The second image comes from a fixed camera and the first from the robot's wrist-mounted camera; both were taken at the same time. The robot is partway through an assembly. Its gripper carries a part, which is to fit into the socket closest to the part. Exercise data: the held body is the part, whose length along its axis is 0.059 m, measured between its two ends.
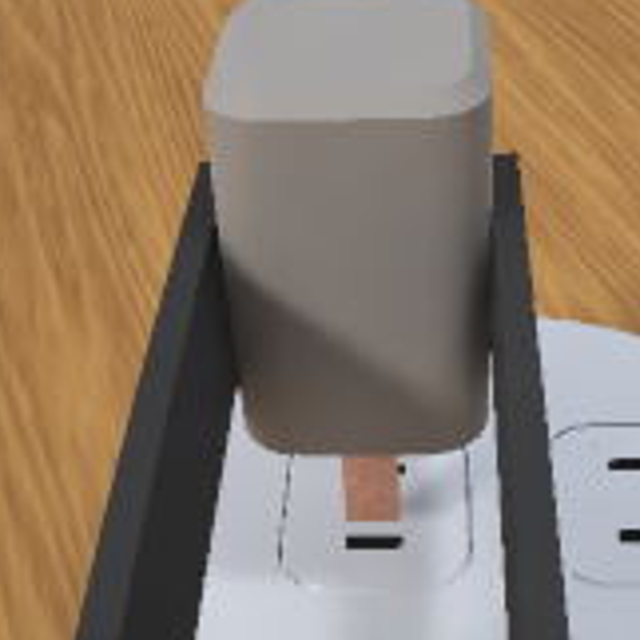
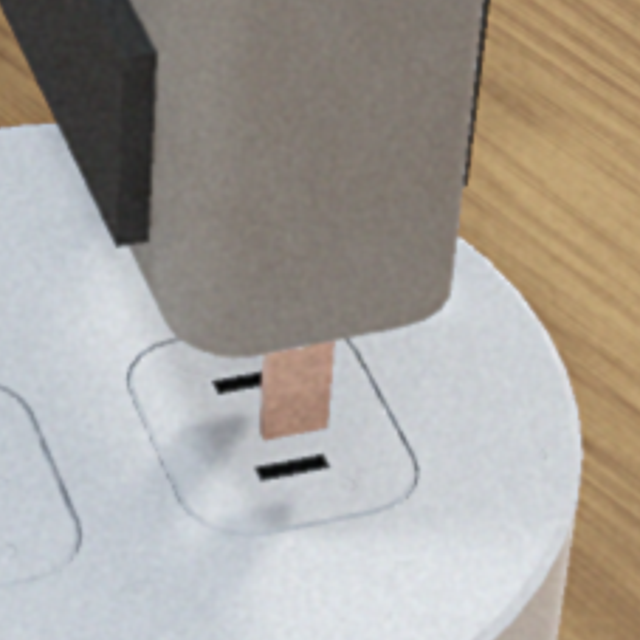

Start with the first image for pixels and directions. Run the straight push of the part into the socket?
Yes. It's lined up and straight, so push it straight in.
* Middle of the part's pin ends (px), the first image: [375, 482]
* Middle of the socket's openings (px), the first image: [376, 504]
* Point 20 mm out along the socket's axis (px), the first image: [368, 381]
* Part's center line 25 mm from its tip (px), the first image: [365, 319]
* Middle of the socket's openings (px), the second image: [270, 423]
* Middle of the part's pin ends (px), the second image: [271, 389]
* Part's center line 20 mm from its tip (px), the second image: [281, 224]
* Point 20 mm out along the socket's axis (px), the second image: [280, 261]
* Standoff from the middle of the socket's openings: 4.2 mm
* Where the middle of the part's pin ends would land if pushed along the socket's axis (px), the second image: [269, 421]
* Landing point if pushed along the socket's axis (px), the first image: [376, 506]
